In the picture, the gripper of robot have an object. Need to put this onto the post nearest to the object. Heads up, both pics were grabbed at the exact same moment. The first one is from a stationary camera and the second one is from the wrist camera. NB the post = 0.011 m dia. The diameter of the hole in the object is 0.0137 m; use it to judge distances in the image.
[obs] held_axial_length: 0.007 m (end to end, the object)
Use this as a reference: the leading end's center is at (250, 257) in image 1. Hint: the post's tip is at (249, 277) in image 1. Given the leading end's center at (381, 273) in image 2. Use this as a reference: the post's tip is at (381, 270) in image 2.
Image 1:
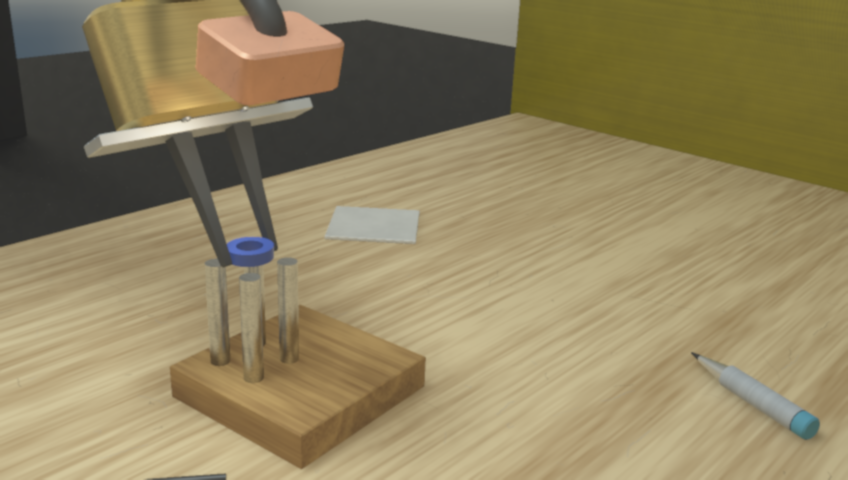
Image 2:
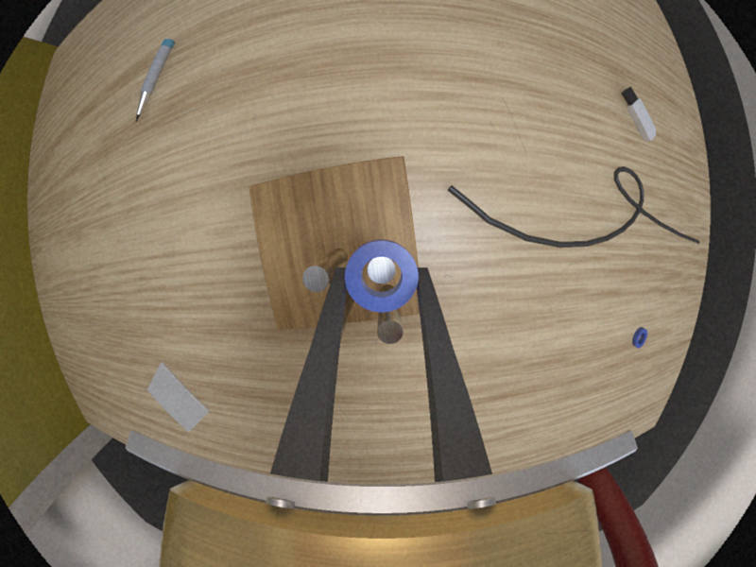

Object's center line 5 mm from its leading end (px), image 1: (249, 248)
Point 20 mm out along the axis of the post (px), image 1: (248, 241)
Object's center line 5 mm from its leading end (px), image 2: (381, 276)
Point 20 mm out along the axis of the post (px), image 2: (381, 282)
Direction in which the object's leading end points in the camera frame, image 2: [0.01, -0.26, 0.97]
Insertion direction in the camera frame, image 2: [0.02, -0.24, 0.97]
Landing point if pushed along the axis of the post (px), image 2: (381, 267)
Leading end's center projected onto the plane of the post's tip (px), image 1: (251, 277)
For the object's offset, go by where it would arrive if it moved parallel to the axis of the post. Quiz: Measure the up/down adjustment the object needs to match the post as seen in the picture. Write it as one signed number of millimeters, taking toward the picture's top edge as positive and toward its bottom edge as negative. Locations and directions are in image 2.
-1.2 mm
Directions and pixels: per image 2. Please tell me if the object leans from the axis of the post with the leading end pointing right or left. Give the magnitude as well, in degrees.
0°
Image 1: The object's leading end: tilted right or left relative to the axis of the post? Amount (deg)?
Right, 1°
